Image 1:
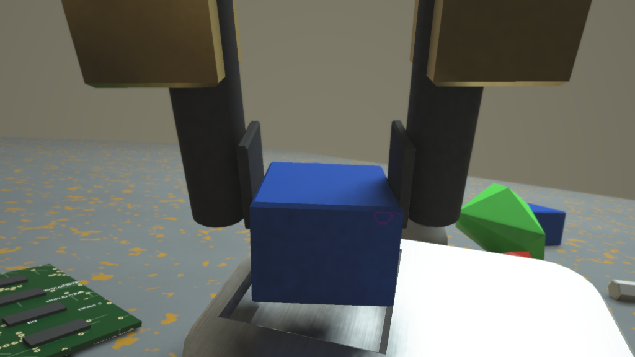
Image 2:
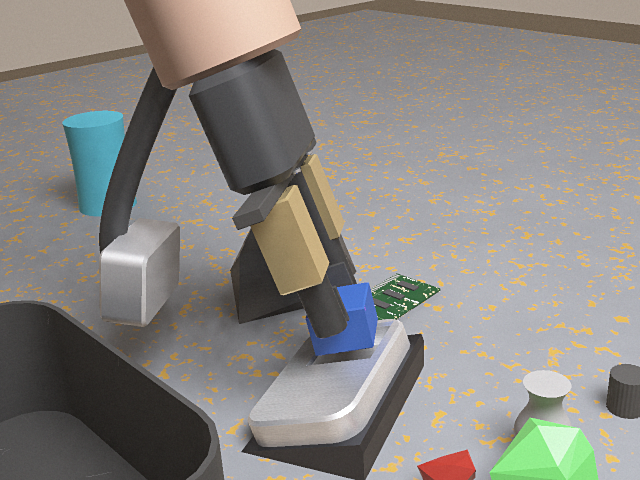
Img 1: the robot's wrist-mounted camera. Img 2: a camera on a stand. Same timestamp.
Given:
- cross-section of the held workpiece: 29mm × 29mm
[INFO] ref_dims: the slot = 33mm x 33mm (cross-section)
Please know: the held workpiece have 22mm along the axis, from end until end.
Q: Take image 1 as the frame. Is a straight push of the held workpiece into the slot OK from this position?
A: Not yet. Tilt the held workpiece's tail end 6.5 degrees nearer to the camera, pivoting on its leading end. Twist it 15.1 degrees clockwise, as seen from its tail end. Then push it straight in.
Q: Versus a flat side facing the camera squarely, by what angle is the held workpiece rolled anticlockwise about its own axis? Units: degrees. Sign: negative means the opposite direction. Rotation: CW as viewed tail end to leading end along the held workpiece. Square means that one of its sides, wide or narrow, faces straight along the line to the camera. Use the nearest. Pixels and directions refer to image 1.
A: 1.1
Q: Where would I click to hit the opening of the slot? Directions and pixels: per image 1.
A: [321, 279]
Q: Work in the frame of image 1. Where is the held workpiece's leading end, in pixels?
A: [322, 268]
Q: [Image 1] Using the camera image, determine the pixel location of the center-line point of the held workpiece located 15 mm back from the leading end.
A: [325, 211]
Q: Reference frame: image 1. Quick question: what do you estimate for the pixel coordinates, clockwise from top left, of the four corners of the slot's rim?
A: [282, 233], [396, 251], [379, 346], [227, 313]
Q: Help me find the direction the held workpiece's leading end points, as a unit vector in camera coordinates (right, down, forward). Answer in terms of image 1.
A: [-0.04, 0.95, 0.32]
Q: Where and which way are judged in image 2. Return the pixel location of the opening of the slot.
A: [350, 343]
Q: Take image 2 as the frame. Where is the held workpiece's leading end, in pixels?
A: [347, 338]
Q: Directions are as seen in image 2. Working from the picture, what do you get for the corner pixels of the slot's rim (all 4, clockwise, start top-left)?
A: [334, 330], [389, 322], [368, 356], [309, 363]
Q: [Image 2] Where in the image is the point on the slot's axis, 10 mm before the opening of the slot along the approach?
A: [343, 325]
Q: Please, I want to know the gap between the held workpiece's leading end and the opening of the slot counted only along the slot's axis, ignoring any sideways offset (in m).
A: 0.0032
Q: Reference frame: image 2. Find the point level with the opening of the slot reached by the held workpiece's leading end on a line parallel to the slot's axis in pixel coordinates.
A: [350, 343]
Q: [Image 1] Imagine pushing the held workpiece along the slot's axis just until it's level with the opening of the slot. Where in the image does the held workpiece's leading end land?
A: [322, 279]
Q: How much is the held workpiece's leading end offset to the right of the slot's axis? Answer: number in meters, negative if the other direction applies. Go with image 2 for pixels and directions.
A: -0.0002
